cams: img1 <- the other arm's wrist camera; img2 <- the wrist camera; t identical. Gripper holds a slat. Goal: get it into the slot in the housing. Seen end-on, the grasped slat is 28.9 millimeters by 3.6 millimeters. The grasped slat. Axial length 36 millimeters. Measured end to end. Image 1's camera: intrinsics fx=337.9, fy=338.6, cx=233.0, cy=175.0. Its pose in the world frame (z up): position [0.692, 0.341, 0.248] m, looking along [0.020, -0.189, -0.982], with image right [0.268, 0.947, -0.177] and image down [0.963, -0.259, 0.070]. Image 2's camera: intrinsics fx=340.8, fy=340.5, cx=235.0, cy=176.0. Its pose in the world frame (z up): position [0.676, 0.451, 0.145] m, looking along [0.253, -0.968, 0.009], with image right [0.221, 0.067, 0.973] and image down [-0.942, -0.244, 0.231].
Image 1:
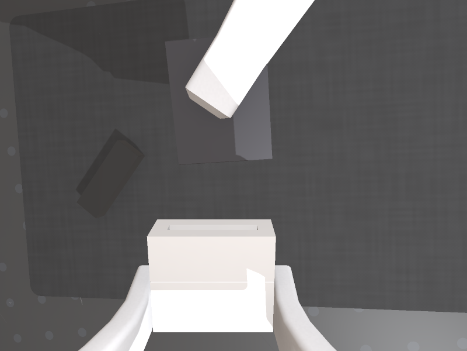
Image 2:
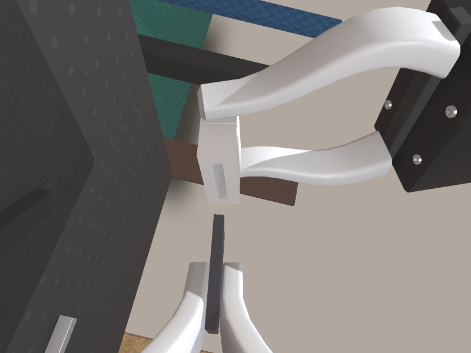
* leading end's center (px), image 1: [225, 161]
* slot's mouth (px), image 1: [212, 227]
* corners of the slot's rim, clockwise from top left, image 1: [169, 225], [256, 225], [257, 229], [167, 229]
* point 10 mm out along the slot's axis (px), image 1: [212, 198]
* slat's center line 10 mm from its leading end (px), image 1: [222, 128]
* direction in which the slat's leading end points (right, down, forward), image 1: [0.08, 0.97, 0.21]
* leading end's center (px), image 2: [219, 227]
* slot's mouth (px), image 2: [220, 182]
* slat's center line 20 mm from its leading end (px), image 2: [215, 281]
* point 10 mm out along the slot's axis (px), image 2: [219, 203]
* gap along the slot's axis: 22.5 mm
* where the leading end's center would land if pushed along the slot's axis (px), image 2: [222, 177]
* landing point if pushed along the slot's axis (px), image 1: [225, 228]
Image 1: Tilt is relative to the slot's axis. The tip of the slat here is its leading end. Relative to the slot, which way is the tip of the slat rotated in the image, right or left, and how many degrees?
Right, 4.3 degrees
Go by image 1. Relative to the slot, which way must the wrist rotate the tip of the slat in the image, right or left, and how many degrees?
Left, 4.3 degrees
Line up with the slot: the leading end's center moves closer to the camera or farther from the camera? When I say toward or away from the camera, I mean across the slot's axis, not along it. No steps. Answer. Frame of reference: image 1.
farther
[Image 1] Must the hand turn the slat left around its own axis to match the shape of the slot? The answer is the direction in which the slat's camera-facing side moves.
no
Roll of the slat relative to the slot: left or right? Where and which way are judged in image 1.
left
